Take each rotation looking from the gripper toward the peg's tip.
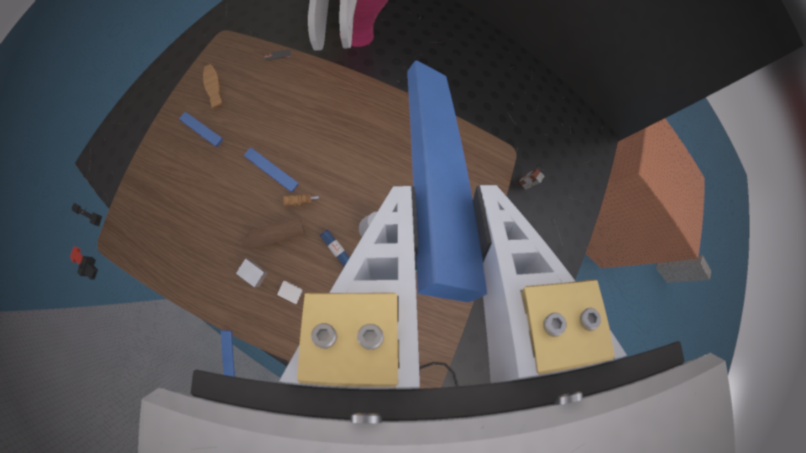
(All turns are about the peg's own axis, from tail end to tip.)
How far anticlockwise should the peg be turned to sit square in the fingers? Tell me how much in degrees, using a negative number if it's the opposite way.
31.2

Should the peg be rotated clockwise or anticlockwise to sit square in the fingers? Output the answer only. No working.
anticlockwise
